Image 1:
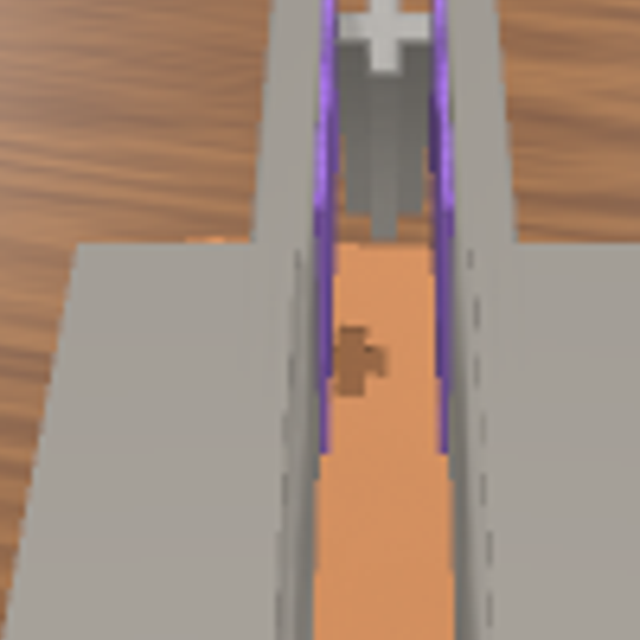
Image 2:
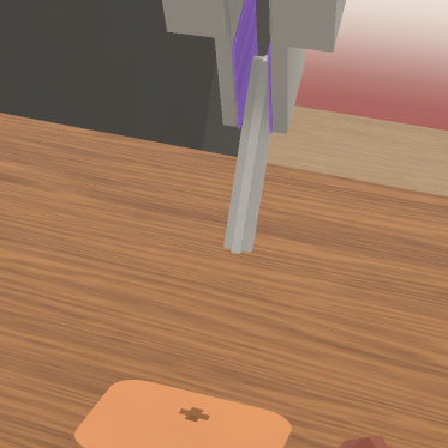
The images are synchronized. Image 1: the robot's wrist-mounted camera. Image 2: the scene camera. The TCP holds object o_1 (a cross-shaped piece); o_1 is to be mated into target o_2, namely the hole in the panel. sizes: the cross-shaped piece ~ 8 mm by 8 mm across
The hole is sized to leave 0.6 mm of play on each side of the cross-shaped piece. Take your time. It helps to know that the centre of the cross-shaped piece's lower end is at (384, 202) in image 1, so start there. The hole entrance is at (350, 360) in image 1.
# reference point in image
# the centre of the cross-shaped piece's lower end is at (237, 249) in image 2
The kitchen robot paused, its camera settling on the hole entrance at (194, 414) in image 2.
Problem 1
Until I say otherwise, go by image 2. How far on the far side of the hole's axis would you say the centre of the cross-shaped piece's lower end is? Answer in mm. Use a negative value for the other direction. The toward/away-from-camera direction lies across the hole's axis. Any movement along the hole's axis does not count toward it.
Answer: 4.4
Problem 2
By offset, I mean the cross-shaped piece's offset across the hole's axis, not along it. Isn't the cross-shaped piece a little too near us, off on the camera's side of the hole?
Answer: No
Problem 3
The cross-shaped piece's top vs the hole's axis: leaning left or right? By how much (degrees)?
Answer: 0°
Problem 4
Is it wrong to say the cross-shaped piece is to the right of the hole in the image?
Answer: No
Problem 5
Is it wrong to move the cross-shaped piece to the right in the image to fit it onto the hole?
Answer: Yes
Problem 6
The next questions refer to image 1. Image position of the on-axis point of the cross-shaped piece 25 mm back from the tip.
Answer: (384, 135)
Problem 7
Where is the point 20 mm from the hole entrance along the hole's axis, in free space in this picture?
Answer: (348, 323)
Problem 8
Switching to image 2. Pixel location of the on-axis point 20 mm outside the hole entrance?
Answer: (203, 355)
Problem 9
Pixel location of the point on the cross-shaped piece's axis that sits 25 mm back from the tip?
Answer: (250, 167)
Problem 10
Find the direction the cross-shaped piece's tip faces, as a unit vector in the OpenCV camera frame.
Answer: [-0.03, 0.90, 0.43]
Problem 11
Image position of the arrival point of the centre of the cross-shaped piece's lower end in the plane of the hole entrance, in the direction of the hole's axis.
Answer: (211, 410)
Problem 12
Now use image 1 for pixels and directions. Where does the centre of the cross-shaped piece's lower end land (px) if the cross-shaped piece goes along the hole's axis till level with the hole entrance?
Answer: (385, 321)
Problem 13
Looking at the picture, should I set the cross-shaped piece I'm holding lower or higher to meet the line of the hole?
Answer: lower
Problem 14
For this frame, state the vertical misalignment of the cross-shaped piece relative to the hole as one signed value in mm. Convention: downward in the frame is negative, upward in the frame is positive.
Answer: +5.0 mm
